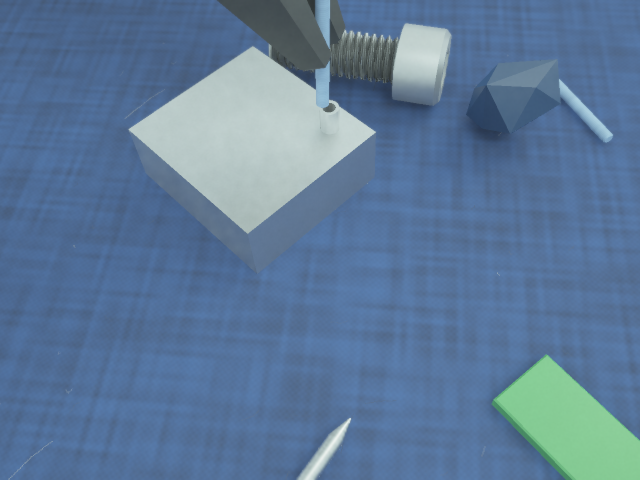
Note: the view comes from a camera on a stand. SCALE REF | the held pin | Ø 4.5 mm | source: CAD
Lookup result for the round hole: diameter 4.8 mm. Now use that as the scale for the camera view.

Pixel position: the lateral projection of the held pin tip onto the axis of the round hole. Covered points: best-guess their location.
(328, 90)
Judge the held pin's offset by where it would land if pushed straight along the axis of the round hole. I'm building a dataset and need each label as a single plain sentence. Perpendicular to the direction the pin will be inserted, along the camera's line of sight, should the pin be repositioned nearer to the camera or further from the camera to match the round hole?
It should be repositioned further from the camera.
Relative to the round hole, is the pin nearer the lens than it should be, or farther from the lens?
Nearer
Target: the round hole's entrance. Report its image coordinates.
(329, 107)
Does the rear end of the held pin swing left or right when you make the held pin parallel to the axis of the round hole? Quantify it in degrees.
3 degrees left
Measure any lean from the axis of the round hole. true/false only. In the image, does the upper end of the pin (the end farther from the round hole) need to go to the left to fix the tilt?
true
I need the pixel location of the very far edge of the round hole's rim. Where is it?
(328, 102)
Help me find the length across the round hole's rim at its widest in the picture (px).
13
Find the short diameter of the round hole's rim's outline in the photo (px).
10
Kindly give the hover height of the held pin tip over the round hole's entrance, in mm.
8
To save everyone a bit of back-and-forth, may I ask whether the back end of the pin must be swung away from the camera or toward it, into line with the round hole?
Toward
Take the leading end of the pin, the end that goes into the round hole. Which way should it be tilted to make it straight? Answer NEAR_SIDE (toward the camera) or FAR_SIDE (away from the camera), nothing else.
FAR_SIDE
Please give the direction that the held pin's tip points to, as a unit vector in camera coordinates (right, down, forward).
[0.00, 0.63, 0.77]
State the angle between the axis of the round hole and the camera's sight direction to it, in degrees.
44
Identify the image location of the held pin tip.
(322, 104)
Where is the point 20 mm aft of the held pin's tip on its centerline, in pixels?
(322, 55)
